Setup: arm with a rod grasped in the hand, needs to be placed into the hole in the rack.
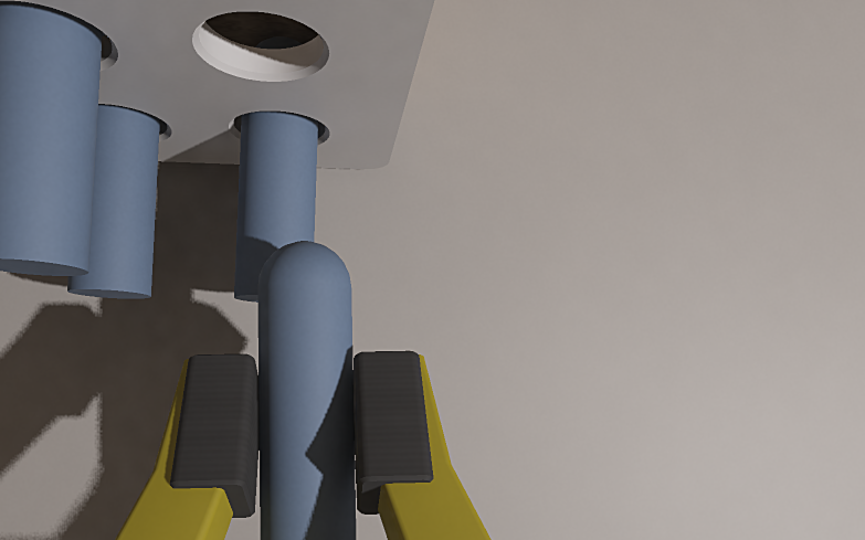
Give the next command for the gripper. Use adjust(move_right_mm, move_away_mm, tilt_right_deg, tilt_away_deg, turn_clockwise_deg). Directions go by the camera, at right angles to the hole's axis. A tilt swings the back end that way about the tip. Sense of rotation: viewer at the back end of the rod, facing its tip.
adjust(-7.6, -10.2, -3, 0, 0)
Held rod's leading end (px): [304, 242]
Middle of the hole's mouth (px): [261, 50]
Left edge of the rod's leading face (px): [294, 242]
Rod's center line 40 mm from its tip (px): [307, 493]
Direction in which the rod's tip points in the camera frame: [-0.02, -1.00, 0.06]
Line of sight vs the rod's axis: 78.6°
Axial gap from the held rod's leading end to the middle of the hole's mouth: 26.2 mm
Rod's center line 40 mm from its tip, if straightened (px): [295, 493]
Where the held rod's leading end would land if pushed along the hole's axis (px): [309, 85]
